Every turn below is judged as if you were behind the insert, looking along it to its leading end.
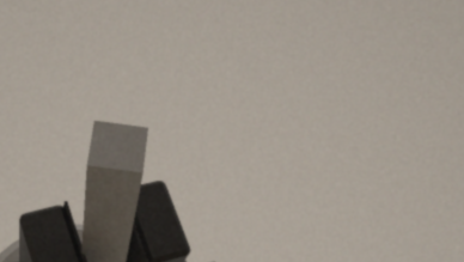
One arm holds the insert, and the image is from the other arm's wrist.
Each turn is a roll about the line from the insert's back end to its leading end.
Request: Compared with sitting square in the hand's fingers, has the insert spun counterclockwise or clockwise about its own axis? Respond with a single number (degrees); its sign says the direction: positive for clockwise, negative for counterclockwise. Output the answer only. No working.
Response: -25

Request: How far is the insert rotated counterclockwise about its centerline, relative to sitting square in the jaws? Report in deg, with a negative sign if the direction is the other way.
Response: +25

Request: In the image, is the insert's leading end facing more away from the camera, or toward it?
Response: Toward
